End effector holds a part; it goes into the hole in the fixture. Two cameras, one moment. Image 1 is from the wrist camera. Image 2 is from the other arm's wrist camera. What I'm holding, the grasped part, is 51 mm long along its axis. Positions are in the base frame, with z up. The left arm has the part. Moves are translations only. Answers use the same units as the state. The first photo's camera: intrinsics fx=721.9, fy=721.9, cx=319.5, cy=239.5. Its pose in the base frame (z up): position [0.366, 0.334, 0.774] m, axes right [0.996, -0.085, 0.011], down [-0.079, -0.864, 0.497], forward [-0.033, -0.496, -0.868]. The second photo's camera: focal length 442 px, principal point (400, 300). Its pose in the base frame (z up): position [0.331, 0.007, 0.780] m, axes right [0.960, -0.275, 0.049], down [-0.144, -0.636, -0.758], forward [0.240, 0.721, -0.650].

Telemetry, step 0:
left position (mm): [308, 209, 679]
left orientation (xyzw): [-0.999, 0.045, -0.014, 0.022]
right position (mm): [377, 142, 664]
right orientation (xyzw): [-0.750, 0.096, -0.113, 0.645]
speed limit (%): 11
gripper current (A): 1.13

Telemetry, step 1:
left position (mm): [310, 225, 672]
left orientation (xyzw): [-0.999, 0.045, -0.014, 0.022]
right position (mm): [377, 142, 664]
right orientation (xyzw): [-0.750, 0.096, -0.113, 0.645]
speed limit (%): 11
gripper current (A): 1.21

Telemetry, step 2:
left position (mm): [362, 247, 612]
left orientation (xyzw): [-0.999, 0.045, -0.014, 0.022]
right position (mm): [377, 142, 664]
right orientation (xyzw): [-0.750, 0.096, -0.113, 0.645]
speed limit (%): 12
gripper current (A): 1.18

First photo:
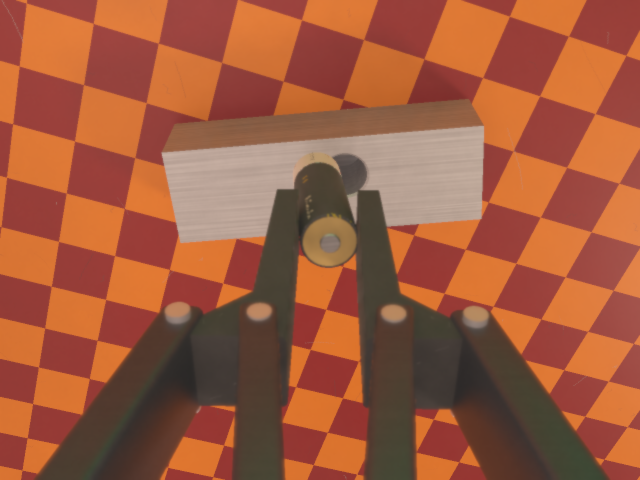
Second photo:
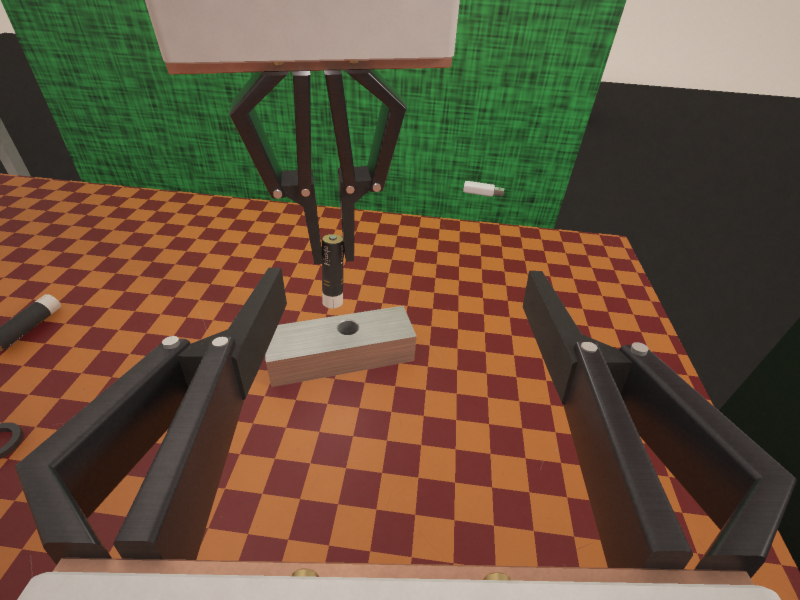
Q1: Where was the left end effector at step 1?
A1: [310, 225, 672]
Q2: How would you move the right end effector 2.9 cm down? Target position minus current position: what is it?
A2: [0, 0, -29]
